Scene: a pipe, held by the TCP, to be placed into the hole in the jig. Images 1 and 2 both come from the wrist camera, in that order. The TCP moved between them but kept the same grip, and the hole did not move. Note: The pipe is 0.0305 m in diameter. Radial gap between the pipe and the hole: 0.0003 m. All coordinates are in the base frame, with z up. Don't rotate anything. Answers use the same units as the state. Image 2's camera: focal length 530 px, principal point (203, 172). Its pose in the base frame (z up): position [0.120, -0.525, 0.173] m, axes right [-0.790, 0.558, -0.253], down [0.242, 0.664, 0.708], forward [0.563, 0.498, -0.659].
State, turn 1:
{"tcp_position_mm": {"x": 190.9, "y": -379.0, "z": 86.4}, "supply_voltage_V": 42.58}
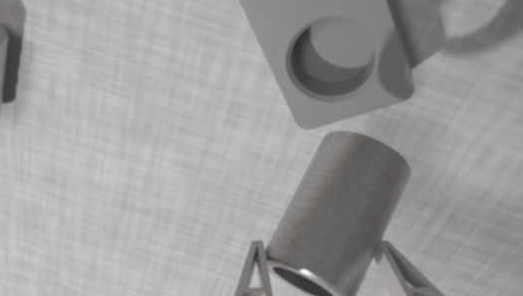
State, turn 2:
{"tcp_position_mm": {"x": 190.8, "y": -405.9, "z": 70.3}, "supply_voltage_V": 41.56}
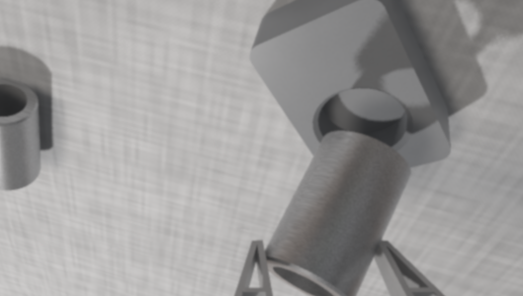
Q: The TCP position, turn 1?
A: {"x": 190.9, "y": -379.0, "z": 86.4}
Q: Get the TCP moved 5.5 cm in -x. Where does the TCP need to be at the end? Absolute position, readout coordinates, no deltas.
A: {"x": 135.8, "y": -405.9, "z": 70.3}
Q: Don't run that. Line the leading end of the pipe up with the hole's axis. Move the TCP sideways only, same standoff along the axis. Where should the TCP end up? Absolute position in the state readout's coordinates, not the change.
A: {"x": 193.6, "y": -405.0, "z": 70.3}
